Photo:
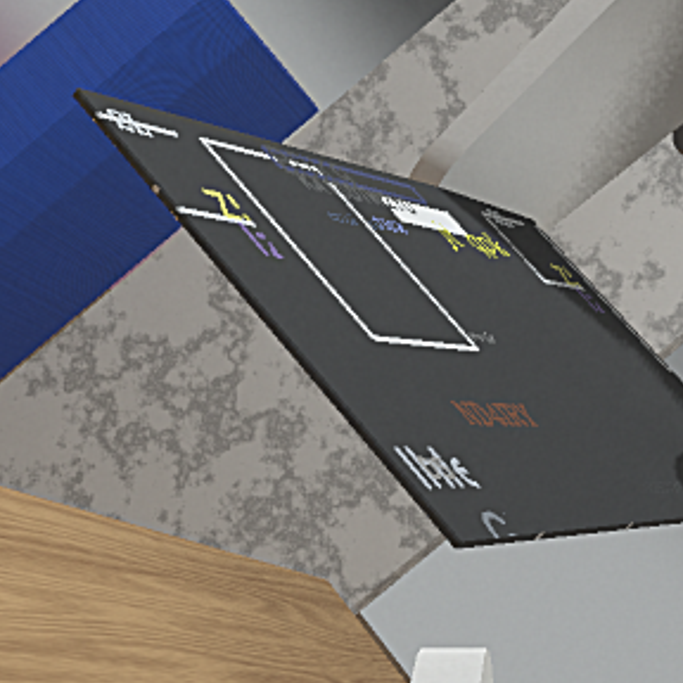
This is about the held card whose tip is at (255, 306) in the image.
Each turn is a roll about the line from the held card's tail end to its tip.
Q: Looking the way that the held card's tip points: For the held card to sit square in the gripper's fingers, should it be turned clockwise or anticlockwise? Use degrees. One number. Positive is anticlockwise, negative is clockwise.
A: -17
